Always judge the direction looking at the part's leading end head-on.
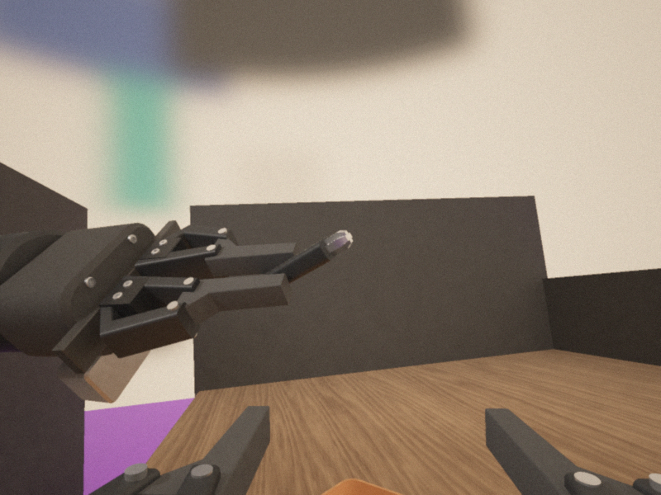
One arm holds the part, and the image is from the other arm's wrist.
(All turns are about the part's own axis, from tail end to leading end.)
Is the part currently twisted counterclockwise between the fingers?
No

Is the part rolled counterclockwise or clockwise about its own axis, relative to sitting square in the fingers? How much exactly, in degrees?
24 deg clockwise
